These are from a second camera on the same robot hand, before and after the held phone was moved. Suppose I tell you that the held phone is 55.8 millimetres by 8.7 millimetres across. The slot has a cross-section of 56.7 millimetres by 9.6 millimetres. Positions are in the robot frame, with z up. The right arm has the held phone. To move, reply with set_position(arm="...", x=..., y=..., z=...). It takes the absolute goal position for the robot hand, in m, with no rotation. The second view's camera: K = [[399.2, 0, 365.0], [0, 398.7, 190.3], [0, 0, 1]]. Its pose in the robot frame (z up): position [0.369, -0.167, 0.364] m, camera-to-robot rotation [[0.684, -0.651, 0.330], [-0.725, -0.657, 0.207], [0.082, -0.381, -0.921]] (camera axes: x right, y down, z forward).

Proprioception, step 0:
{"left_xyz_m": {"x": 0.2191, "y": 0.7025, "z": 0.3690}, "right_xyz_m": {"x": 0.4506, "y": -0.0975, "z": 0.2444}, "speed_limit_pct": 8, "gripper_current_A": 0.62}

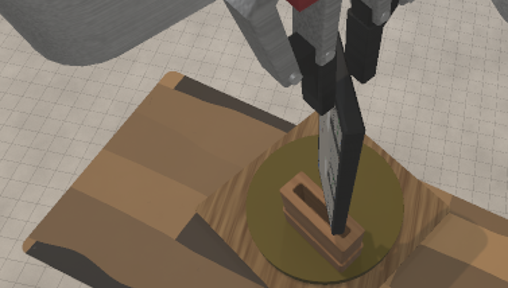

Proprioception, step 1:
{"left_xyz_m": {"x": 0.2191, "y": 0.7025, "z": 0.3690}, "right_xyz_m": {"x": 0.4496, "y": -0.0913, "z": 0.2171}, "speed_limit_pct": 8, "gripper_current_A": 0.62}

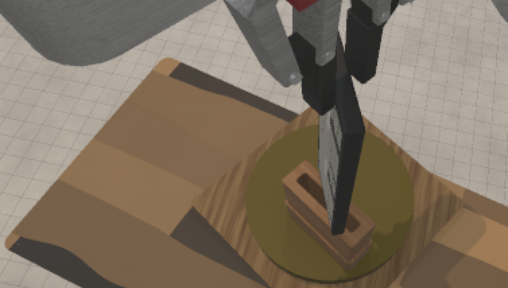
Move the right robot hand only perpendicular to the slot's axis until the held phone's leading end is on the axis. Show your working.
Now at {"x": 0.4496, "y": -0.0913, "z": 0.2171}
Move by {"x": -0.0028, "y": -0.0003, "z": 0.0000}
x: 0.4496 - 0.0028 = 0.4468
y: -0.0913 - 0.0003 = -0.0916
z: 0.2171 + 0.0000 = 0.2171
Answer: set_position(arm="right", x=0.4468, y=-0.0916, z=0.2171)
